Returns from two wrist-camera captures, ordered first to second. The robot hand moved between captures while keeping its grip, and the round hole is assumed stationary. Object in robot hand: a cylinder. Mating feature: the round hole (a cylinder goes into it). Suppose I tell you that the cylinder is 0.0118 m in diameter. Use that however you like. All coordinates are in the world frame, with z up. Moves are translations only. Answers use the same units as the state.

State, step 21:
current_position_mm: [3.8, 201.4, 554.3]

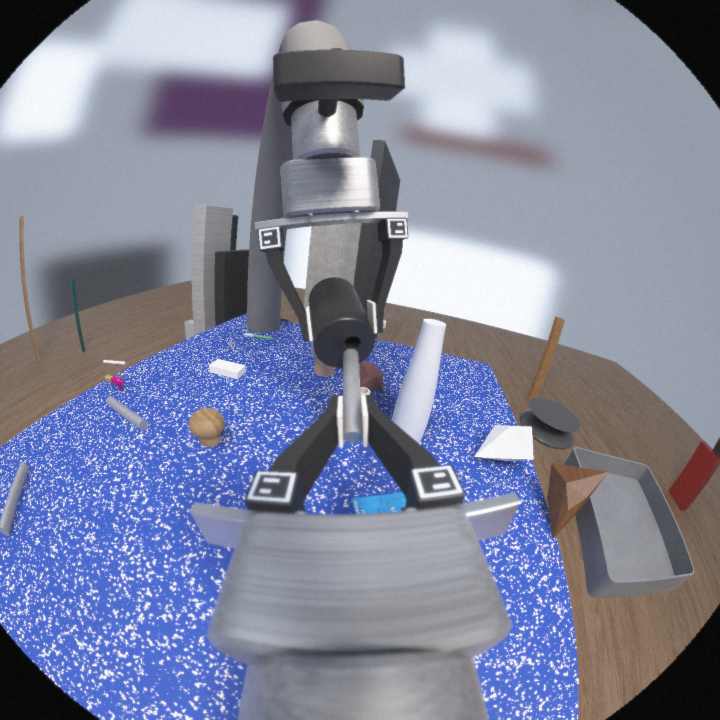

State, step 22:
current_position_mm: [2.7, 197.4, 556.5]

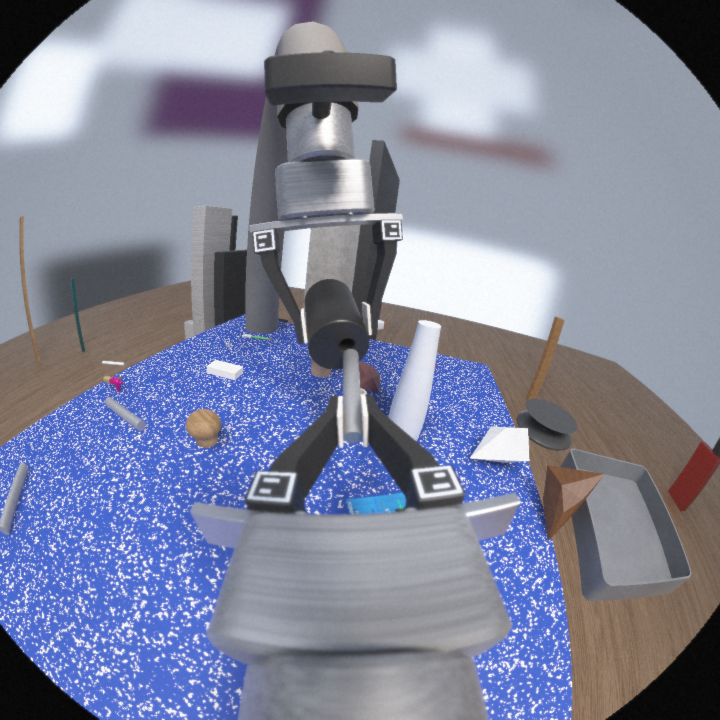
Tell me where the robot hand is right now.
[2.7, 197.4, 556.5]
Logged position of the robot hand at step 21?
[3.8, 201.4, 554.3]
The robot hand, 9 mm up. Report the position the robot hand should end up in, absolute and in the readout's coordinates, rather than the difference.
[2.7, 197.4, 565.5]
